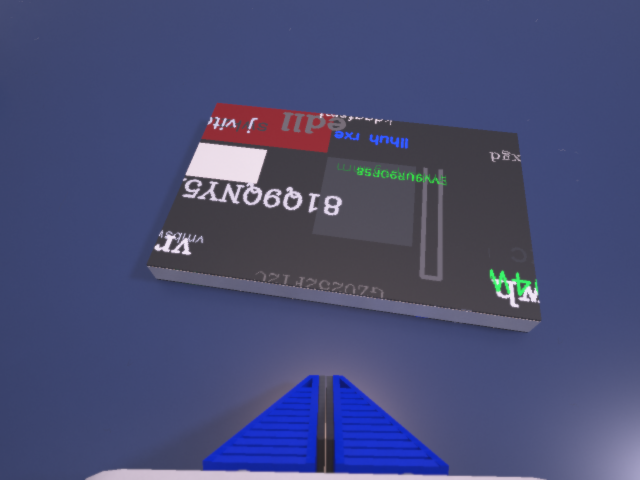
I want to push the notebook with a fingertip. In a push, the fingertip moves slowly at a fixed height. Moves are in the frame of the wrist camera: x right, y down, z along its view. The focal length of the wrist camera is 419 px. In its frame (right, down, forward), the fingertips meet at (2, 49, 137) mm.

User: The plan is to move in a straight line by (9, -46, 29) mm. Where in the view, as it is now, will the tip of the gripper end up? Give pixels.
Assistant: (346, 248)

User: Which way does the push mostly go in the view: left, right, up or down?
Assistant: up

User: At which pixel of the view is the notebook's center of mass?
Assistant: (349, 201)

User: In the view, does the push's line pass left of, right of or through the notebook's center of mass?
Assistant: Through it

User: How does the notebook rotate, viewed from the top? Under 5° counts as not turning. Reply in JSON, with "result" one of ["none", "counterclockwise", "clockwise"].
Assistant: {"result": "none"}
